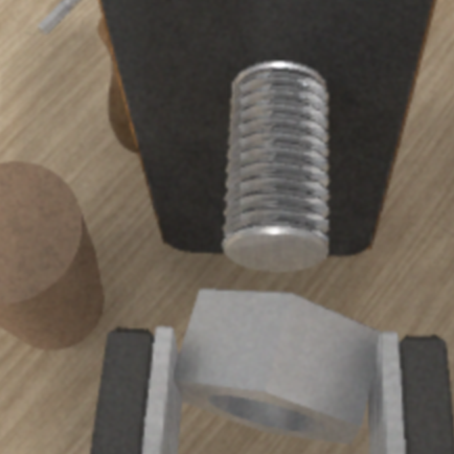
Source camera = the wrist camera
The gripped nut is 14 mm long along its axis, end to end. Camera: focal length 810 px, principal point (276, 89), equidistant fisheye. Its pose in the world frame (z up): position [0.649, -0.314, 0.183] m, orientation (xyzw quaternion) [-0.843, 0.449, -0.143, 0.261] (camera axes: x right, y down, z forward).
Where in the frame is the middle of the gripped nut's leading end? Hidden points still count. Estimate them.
(289, 326)
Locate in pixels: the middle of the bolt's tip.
(275, 253)
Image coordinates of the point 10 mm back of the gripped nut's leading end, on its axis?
(272, 390)
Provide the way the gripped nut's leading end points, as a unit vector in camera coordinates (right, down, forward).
[0.25, -0.80, 0.54]
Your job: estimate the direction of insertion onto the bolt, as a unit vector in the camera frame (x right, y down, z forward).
[0.02, -0.82, 0.57]
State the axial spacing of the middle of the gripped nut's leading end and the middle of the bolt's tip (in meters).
0.010
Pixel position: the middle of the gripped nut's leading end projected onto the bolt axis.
(273, 319)
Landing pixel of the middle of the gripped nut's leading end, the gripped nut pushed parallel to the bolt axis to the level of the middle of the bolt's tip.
(290, 261)
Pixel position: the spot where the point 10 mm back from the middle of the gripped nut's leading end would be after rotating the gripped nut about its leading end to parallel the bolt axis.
(288, 392)
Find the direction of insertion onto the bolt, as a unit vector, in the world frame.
[0.84, 0.54, 0.00]
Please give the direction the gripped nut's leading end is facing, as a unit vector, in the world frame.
[0.94, 0.33, 0.01]
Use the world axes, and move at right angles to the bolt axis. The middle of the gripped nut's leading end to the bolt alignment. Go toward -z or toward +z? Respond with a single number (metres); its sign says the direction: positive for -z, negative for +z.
-0.003
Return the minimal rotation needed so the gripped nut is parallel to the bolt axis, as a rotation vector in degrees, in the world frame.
[0, 0, 13]
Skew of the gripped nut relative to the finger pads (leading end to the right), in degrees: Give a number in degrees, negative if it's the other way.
+13
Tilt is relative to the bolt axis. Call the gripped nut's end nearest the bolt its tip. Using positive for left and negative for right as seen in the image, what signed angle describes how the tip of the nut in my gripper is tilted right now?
-13°
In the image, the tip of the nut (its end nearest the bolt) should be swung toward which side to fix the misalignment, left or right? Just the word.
left
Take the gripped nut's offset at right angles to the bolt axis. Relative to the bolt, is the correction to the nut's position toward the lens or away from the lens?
Toward the lens
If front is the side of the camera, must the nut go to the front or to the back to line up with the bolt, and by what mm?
To the front, 3 mm.
